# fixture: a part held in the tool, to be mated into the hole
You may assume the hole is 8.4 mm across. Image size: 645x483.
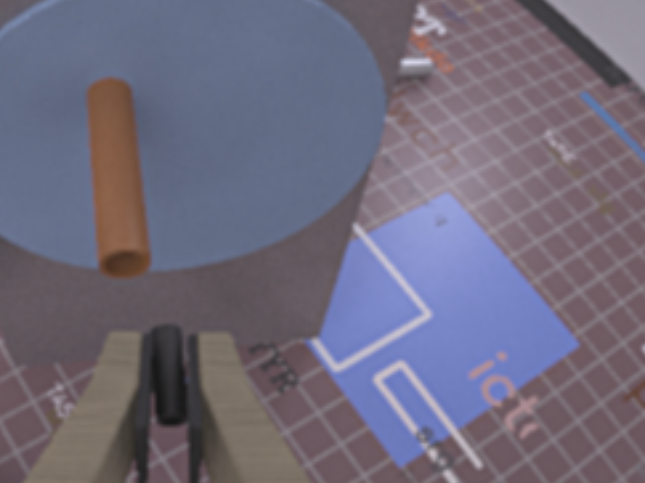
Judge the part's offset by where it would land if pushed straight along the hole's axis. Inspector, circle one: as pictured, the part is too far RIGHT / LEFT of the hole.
Right
